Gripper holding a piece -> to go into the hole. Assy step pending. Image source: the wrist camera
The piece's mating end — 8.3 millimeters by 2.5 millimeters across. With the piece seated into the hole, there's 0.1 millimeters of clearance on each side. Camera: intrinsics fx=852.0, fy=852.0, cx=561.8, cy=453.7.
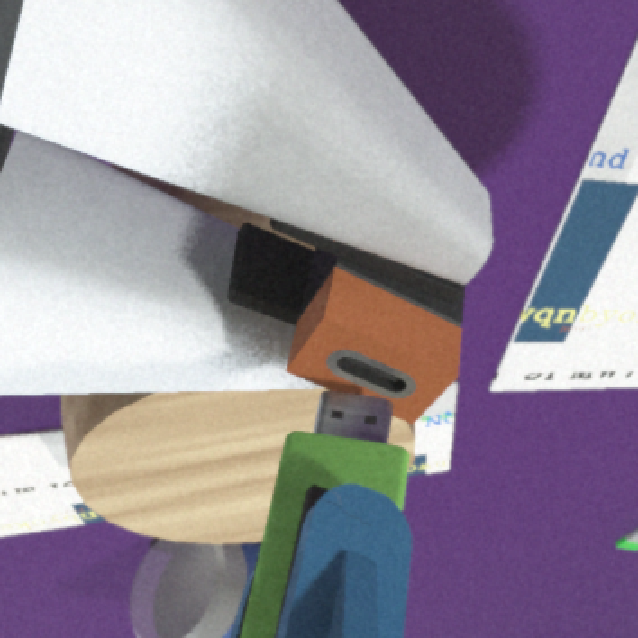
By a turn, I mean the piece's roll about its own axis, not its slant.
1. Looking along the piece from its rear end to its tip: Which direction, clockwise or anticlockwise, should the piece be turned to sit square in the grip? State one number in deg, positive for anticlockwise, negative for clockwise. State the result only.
-21.7
